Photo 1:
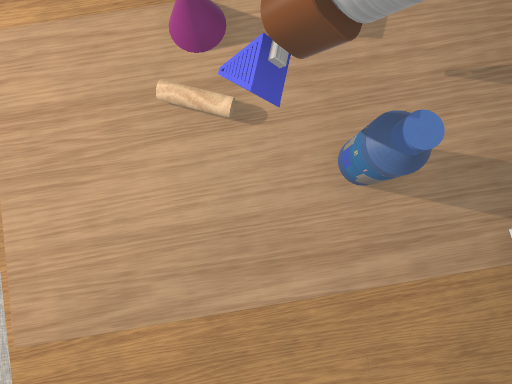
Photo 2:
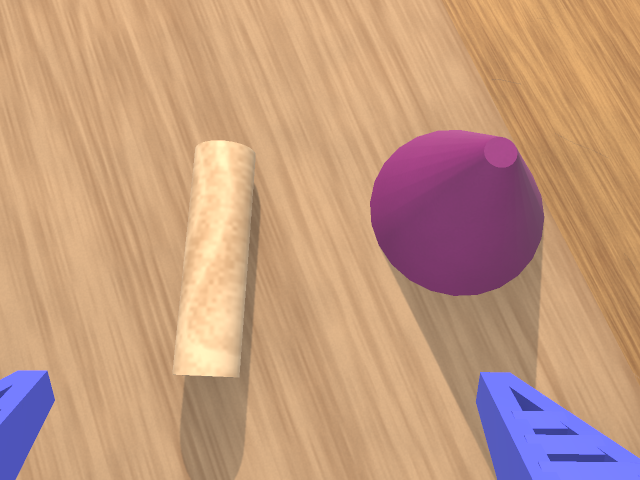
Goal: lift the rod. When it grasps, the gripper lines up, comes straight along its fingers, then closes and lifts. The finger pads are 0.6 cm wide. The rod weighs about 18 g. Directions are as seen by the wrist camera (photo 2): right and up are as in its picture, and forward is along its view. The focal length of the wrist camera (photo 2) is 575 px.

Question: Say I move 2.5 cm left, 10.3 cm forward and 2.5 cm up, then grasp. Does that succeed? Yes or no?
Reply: Yes

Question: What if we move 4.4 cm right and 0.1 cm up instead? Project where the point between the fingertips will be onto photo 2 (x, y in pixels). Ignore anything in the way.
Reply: (523, 378)

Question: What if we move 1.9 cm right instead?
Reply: (375, 386)

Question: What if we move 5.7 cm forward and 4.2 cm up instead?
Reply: (284, 175)

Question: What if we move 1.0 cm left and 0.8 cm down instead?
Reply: (205, 436)

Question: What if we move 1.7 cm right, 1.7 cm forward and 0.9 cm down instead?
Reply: (357, 409)

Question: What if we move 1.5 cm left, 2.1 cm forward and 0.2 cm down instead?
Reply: (203, 367)

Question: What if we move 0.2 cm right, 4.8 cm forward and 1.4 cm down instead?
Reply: (290, 391)

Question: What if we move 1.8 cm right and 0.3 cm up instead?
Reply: (372, 371)
